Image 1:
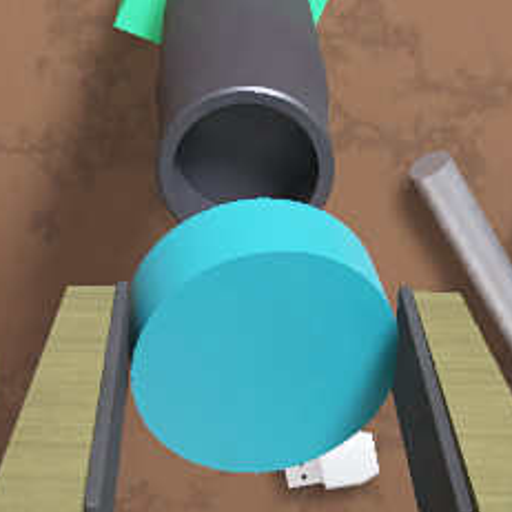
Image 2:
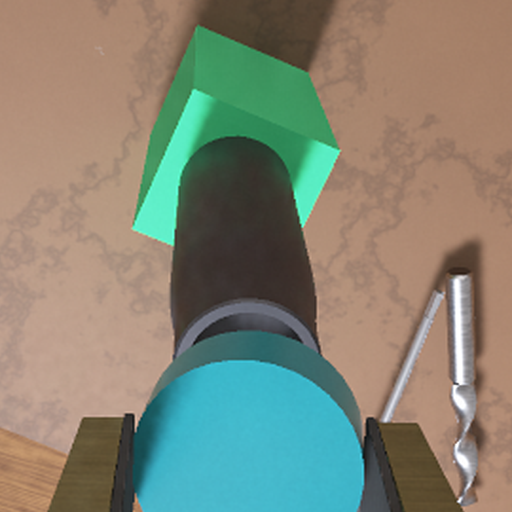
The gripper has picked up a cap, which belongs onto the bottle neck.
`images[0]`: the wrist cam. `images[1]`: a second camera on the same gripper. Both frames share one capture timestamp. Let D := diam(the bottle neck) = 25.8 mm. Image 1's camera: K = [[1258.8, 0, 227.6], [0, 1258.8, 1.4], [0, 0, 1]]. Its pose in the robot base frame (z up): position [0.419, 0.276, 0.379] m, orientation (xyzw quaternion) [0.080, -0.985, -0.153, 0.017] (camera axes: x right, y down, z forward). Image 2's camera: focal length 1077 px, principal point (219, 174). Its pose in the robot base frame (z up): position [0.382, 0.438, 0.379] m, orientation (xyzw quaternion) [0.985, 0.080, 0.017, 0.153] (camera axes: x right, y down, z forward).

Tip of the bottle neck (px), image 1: (245, 171)
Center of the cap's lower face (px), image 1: (252, 307)
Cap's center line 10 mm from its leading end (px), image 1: (266, 359)
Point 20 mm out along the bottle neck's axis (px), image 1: (249, 238)
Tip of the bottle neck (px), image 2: (247, 368)
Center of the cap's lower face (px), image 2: (253, 433)
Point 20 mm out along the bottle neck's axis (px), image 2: (252, 431)
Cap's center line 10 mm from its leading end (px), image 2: (246, 466)
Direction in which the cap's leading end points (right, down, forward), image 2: [0.12, -0.21, 0.97]
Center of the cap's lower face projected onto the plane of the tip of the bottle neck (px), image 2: (246, 343)
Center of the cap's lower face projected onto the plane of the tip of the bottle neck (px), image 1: (246, 201)
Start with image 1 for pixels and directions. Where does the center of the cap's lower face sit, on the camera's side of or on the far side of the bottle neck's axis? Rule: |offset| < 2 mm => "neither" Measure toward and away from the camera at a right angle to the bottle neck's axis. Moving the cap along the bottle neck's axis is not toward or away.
Far side
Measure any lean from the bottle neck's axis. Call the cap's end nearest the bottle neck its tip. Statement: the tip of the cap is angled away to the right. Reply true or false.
false
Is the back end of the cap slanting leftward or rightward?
It slants rightward.
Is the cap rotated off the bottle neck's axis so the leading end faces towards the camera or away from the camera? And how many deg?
Towards, 6°
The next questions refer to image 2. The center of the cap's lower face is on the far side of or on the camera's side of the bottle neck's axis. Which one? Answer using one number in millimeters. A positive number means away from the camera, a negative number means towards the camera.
-4.9
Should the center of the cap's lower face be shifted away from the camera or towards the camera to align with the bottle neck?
Away
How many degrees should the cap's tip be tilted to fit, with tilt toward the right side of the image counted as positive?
-7°
